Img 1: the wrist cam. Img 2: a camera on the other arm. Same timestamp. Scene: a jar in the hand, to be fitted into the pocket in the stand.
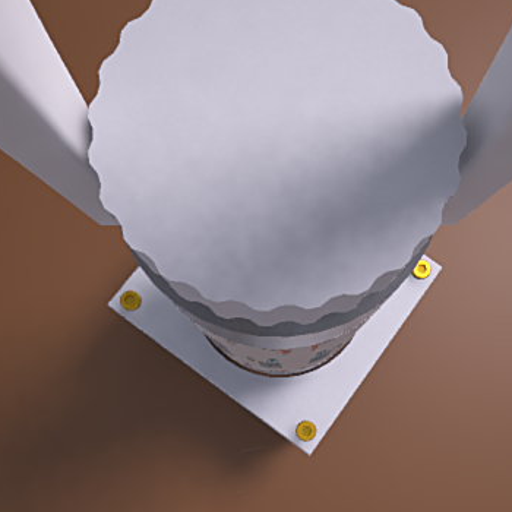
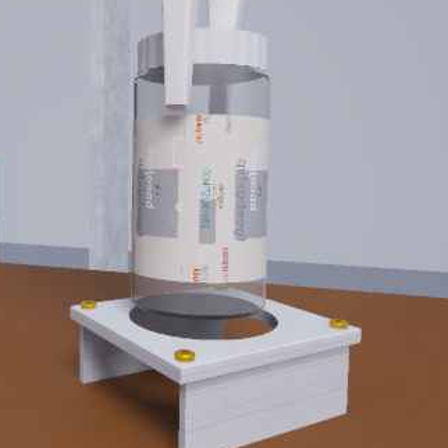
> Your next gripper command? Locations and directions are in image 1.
Tilt the jar's top 3° to the right, pivoting on its lower end. Move the jar 2.1 mm toward the top of the picture. Then guide it straight in.
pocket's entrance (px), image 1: (279, 290)
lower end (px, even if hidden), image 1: (280, 294)
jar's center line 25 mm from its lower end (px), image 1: (280, 274)
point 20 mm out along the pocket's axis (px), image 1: (282, 274)
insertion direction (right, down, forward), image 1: [-0.05, 0.15, 0.99]
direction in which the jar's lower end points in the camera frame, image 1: [0.00, 0.14, 0.99]
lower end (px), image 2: (196, 304)
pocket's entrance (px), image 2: (201, 316)
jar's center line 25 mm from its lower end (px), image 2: (198, 240)
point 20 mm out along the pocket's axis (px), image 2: (202, 265)
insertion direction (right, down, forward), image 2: [-0.01, 1.00, 0.08]
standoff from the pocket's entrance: 4.3 mm
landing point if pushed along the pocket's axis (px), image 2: (196, 315)
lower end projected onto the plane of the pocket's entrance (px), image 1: (279, 297)
